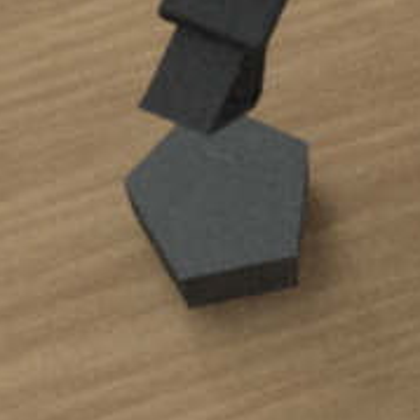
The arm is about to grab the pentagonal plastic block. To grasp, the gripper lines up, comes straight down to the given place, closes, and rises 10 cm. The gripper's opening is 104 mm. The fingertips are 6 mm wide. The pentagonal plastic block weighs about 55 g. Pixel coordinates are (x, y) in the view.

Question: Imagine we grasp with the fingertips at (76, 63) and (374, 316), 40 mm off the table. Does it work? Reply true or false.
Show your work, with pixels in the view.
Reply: Way in: clear.
Between the pads: nothing. They close 3 mm short of it.
Answer: false
